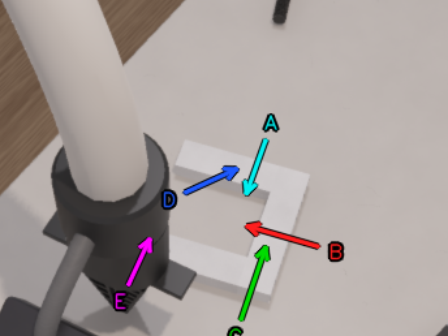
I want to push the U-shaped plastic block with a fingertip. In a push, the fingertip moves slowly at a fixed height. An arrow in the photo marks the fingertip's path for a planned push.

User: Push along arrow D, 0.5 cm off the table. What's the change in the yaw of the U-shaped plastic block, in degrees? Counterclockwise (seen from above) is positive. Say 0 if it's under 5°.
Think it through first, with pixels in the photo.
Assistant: The push goes from (185, 192) to (236, 169).
In the photo, it goes mostly right.
The center of mass is at (236, 222).
The push's line passes above the center of mass.
Pushing right, above the center of mass, turns it clockwise.
Answer: -22
